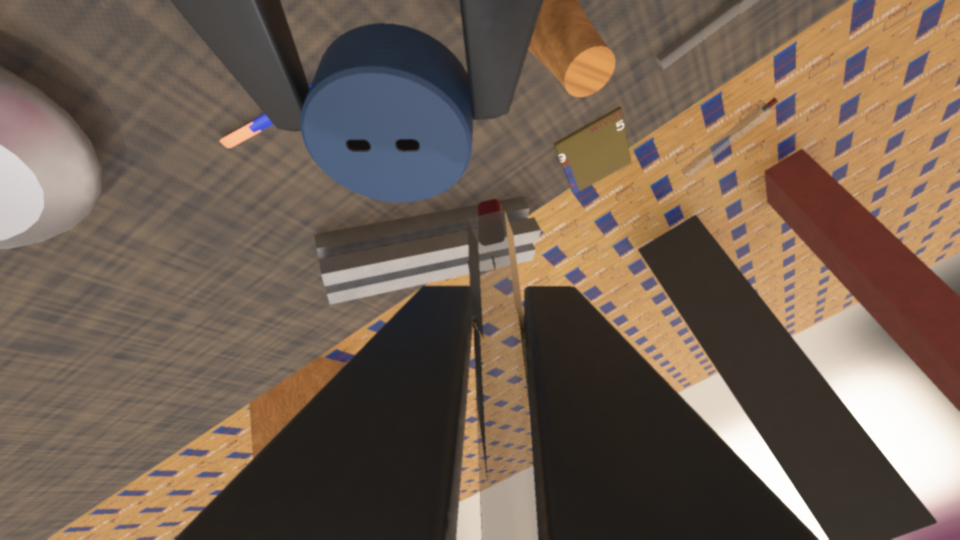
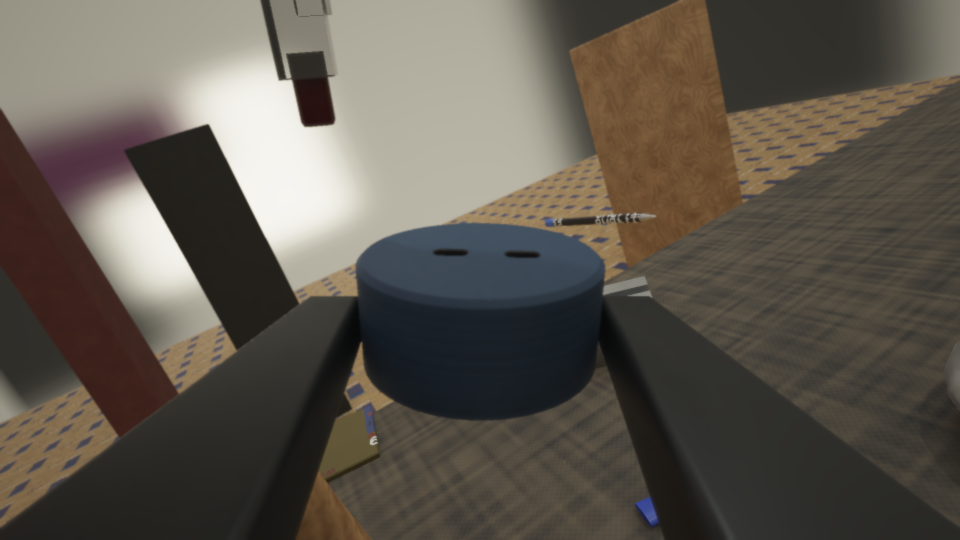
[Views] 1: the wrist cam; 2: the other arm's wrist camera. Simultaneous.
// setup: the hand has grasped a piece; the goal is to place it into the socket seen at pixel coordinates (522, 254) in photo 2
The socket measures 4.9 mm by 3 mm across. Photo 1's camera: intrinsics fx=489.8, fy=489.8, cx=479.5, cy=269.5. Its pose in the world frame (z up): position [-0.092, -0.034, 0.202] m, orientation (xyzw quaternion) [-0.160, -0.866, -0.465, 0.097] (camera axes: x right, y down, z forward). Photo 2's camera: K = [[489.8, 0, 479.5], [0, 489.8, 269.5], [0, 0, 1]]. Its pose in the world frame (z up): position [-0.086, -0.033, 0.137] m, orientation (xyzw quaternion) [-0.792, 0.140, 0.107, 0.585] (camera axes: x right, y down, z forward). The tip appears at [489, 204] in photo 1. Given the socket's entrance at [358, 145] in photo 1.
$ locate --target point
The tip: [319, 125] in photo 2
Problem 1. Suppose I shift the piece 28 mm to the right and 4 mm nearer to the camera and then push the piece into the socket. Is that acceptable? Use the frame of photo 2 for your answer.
Not yet. Swing the piece's rear end 5° to the right and 4° further from the camera, pivoting on its tip. Turn it 15° clockwise, as seen from its rear end. Then make that move, and guide it straight in.
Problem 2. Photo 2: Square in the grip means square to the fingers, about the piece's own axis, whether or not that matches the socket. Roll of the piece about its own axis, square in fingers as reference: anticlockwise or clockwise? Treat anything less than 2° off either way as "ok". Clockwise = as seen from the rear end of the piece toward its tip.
anticlockwise
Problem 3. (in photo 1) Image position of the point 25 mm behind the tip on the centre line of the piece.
[497, 313]
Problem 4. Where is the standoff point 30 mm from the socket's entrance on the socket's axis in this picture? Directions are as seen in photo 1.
[329, 258]
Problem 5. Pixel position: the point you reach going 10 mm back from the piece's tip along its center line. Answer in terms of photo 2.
[303, 44]
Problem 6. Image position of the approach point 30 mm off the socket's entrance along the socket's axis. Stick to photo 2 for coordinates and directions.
[531, 26]
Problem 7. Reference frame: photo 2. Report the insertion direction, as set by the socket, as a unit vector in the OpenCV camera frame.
[-0.01, 0.94, 0.34]
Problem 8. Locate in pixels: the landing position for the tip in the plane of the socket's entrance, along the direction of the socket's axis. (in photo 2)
[331, 250]
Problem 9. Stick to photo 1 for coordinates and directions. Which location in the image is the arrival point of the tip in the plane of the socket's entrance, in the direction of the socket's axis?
[490, 142]
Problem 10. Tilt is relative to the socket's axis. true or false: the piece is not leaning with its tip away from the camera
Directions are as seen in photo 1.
false
